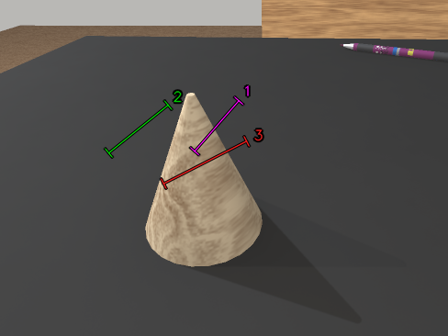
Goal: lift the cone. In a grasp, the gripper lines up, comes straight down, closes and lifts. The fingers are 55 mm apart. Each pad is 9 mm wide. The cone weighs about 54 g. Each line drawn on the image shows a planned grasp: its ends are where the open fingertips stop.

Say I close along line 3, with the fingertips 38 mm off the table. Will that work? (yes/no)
yes
